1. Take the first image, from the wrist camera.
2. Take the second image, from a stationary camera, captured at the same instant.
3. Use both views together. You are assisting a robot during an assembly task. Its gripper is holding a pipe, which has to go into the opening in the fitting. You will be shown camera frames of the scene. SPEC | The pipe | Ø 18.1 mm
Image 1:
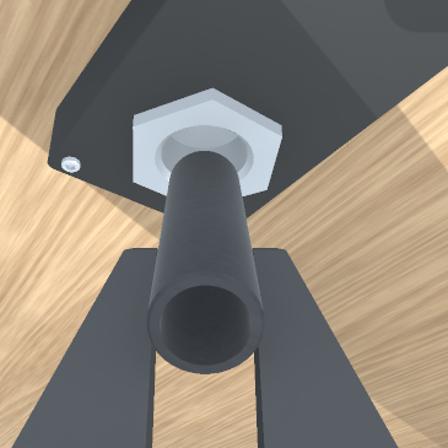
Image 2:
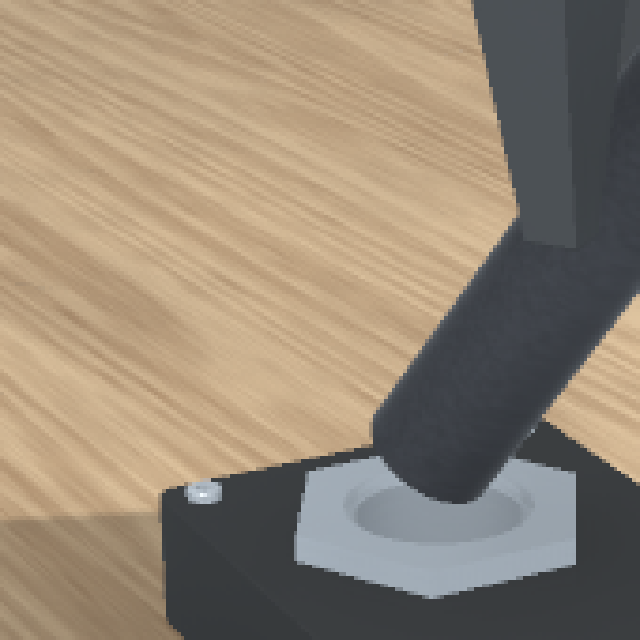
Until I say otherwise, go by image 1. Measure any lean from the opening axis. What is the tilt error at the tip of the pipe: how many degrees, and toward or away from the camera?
34° away from the camera
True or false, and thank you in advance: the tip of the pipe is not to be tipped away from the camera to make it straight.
True
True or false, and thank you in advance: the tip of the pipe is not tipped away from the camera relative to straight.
False
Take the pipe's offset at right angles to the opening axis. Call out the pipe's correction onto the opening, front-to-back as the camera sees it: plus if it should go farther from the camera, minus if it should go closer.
-1.4 mm
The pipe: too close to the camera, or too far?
Too far
